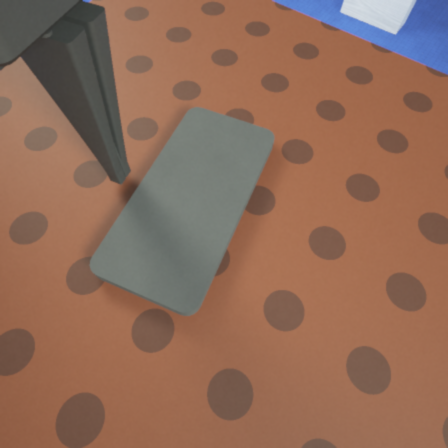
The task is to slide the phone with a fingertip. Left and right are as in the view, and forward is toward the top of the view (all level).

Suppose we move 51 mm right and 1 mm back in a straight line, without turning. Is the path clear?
No
